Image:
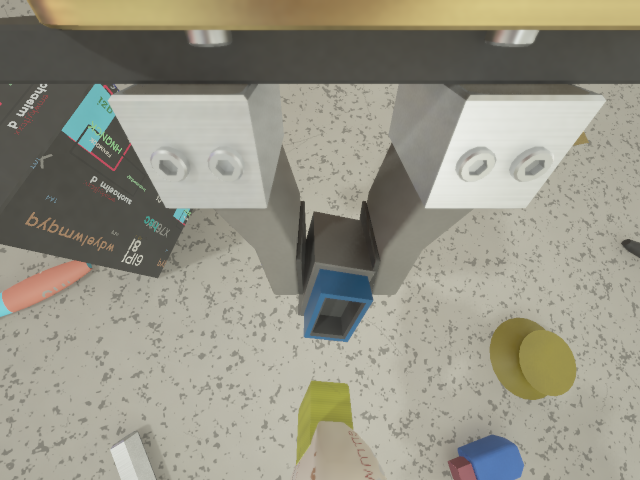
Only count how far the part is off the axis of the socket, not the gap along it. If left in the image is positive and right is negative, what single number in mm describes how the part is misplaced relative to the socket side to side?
+4 mm

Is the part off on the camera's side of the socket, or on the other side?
the other side

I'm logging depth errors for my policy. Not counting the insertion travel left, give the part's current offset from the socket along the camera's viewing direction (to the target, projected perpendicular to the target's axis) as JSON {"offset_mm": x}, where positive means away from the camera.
{"offset_mm": 2}

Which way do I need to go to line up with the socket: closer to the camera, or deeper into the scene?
Closer to the camera.

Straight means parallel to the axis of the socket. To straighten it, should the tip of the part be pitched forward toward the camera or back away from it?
The tip should be pitched forward toward the camera.

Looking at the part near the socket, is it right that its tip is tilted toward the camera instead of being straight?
No
